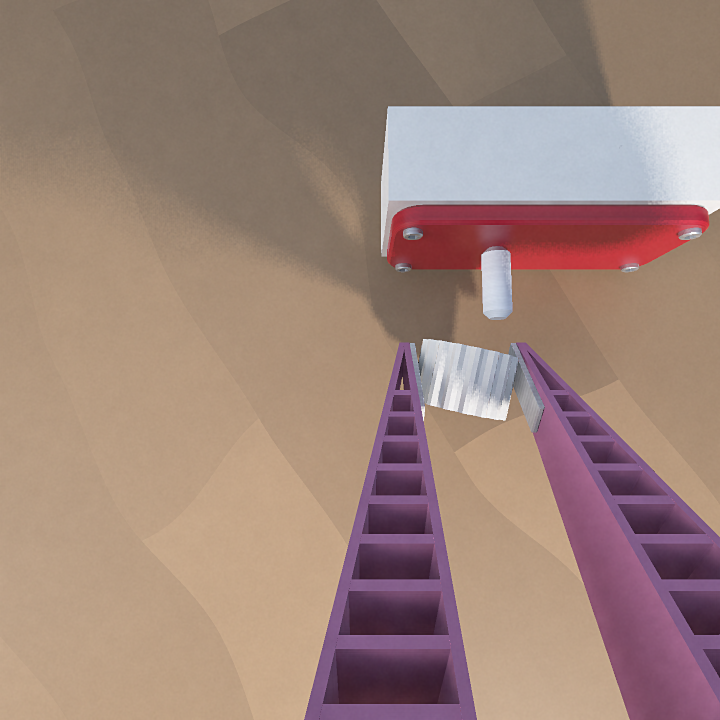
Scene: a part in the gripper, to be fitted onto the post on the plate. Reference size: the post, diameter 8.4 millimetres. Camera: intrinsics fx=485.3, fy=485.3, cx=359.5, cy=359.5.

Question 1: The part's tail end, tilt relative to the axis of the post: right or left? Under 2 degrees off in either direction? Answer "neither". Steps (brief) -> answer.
Leading end at (470, 348)
10 mm back along its center line: (462, 382)
If it were straight, that would be at (471, 383)
The difference has a component of 8.4 px left
At about 3.57 px/mm, that's 8.4 / 3.57 = 2.4 mm
Its tail end leans asin(2.4 / 10) = 14° that way, so its leading end points right
Answer: Left
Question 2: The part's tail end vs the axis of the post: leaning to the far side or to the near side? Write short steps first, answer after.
If it were straight, the part would be seen about 82° from end-on
It's seen about 87° from end-on
Its tail end leans 87 - 82 = 5° to the far side, so its leading end points to the near side
Answer: Far side
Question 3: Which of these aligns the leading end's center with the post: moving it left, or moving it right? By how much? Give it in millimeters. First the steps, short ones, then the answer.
Leading end at (470, 348), post at (497, 318)
Gap along the axis ≈ 9.5 mm
Pushed straight on, it lands at (469, 316)
Its miss has a component of 28.6 px left
Scale that way ≈ 3.53 px/mm
Offset = 28.6 / 3.53 = 8.1 mm
Answer: Right, 8.1 mm
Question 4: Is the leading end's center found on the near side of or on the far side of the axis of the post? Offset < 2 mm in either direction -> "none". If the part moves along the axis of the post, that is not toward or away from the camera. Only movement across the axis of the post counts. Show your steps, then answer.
Leading end at (470, 348), post at (497, 318)
Gap along the axis ≈ 9.5 mm
Pushed straight on, it lands at (469, 316)
Its miss has a component of 3.3 px to the near side
Scale that way ≈ 0.68 px/mm
Offset = 3.3 / 0.68 = 4.9 mm
Answer: Near side
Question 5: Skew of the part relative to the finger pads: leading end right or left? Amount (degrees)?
Right, 12 degrees
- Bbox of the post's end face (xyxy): [489, 316, 506, 320]
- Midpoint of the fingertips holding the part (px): (460, 354)
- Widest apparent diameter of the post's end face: 17 px
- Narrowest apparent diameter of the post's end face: 3 px
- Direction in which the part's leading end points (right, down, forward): [0.21, -0.98, -0.01]
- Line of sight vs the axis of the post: 79 degrees
